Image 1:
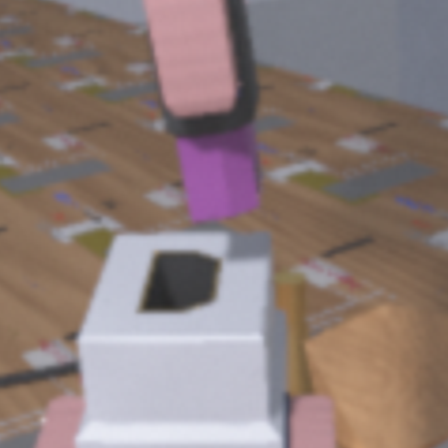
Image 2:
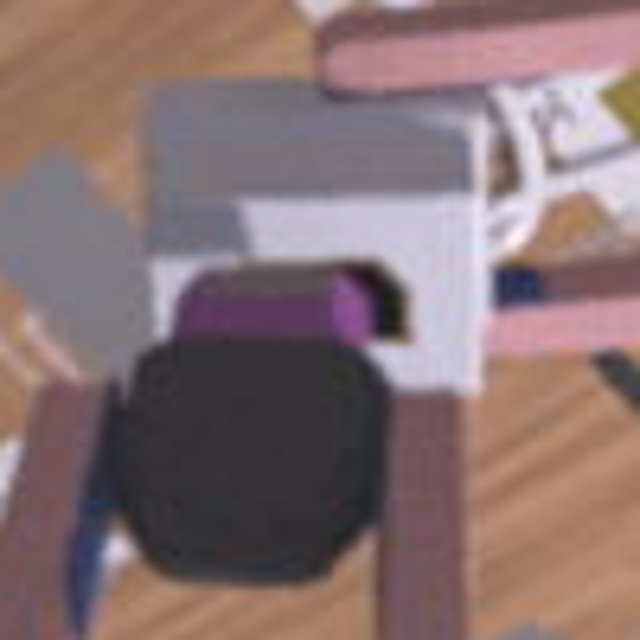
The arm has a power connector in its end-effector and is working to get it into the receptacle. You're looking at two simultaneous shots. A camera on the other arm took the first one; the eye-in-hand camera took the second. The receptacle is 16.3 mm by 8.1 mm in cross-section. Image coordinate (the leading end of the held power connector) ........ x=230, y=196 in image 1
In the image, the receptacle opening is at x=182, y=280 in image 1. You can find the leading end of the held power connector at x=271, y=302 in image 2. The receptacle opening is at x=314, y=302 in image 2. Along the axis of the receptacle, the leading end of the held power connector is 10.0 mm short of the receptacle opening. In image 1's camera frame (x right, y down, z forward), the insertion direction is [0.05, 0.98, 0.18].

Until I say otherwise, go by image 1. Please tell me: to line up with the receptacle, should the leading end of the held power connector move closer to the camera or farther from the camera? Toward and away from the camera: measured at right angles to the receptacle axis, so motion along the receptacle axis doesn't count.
Closer
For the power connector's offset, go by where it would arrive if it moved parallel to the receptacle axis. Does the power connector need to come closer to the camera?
Yes.
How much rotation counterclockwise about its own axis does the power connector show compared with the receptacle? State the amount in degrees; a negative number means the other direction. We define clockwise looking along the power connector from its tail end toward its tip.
0
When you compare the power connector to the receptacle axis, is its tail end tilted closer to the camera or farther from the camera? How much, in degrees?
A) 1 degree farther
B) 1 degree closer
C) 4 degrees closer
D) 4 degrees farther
D
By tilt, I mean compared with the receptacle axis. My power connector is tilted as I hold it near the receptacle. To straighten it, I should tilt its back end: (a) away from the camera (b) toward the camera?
b
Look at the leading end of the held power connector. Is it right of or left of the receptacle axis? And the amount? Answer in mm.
7 mm right
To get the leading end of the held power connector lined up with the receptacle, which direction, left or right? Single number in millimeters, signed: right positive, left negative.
-7
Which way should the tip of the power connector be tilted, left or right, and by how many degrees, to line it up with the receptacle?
Left, 6 degrees
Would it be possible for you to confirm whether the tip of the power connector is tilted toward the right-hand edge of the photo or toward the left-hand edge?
It is tilted toward the right-hand edge.
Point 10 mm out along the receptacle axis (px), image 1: x=176, y=207
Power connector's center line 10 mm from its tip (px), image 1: x=216, y=119
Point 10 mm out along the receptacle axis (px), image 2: x=312, y=364
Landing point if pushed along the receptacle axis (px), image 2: x=276, y=243
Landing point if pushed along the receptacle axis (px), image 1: x=234, y=268
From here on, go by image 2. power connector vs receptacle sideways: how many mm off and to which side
4 mm, left
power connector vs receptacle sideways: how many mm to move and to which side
4 mm, right
